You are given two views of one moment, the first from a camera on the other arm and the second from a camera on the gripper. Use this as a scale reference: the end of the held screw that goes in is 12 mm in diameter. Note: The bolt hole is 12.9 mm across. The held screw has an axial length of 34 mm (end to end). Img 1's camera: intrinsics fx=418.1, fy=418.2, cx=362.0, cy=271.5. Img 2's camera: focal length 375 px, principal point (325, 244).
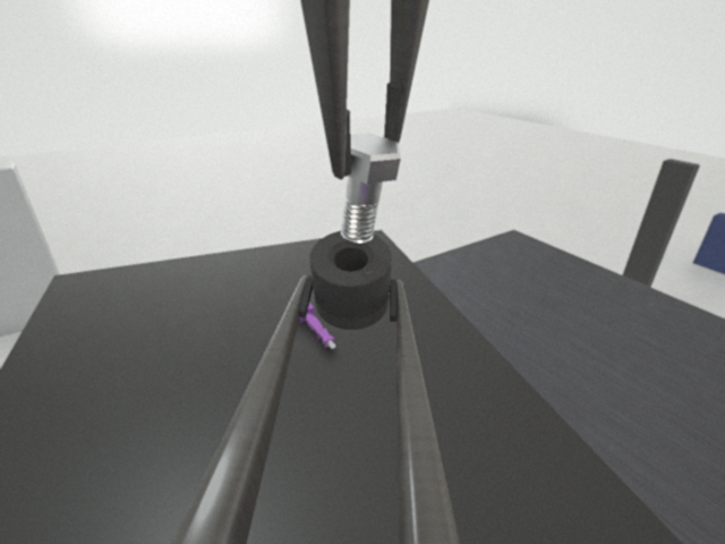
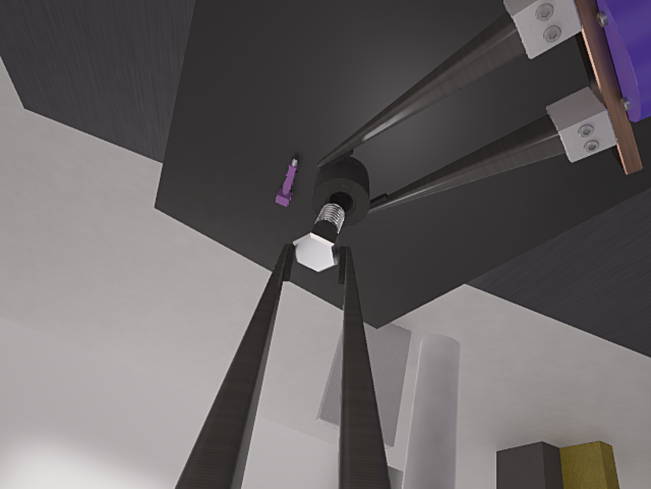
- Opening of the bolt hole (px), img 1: (350, 255)
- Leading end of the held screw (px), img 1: (356, 234)
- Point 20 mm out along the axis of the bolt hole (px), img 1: (349, 211)
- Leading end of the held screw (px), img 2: (333, 212)
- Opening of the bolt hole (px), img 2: (340, 204)
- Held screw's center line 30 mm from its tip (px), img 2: (316, 249)
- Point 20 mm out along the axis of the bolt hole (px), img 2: (339, 227)
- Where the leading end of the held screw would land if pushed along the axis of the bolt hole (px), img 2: (334, 204)
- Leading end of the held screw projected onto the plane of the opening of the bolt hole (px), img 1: (356, 250)

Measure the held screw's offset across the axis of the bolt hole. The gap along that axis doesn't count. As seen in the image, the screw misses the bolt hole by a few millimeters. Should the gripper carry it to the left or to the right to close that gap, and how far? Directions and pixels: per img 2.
To the right, 3 mm

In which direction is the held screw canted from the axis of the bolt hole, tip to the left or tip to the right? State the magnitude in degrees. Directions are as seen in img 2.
Right, 12 degrees

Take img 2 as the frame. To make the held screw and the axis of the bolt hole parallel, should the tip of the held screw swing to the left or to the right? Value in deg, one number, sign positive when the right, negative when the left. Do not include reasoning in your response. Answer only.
-12

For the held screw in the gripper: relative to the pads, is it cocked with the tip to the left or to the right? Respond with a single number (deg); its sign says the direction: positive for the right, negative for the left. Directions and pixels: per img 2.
12

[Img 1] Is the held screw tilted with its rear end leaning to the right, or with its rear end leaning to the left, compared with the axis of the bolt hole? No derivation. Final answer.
Right

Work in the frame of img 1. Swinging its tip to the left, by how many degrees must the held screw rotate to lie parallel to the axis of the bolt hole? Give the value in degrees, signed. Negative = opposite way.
-8

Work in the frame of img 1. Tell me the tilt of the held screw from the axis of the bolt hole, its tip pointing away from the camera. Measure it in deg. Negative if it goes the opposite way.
-8

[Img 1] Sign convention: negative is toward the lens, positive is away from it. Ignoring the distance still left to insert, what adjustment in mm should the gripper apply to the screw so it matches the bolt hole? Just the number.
-2

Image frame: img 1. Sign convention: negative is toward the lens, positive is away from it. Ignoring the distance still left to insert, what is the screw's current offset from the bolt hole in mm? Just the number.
2
